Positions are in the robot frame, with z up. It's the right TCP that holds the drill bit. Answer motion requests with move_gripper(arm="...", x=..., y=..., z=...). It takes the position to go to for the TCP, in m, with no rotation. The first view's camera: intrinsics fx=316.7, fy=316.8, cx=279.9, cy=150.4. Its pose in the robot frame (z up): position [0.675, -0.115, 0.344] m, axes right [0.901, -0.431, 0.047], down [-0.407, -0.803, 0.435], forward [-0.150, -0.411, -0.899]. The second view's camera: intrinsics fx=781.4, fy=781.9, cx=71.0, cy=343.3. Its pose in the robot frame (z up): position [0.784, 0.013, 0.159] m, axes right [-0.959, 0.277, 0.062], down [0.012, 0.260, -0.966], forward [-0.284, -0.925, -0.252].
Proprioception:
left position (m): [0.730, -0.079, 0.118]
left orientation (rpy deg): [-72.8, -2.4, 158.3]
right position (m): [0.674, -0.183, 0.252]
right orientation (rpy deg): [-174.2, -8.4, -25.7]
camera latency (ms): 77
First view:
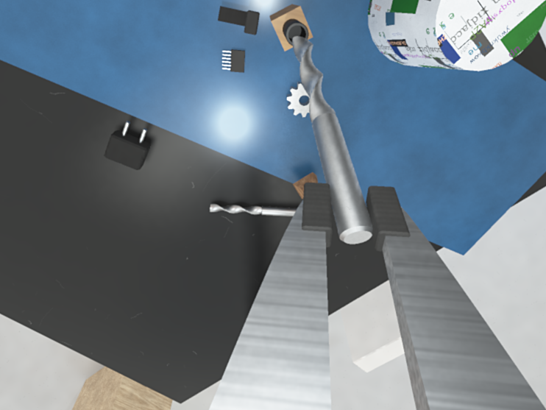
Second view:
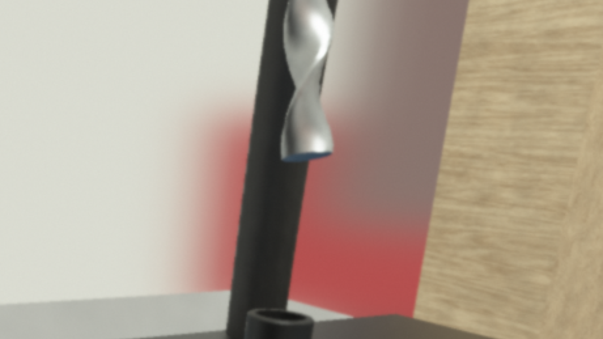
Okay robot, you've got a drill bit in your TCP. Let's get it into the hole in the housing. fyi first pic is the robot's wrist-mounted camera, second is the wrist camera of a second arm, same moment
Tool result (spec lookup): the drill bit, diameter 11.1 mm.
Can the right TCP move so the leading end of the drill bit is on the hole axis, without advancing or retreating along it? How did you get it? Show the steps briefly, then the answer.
Now at [0.674, -0.183, 0.252]
Move by [0.001, -0.001, 0.000]
x: 0.674 + 0.001 = 0.675
y: -0.183 - 0.001 = -0.184
z: 0.252 + 0.000 = 0.252
=> move_gripper(arm="right", x=0.675, y=-0.184, z=0.252)
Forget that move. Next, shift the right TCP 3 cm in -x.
move_gripper(arm="right", x=0.644, y=-0.183, z=0.252)
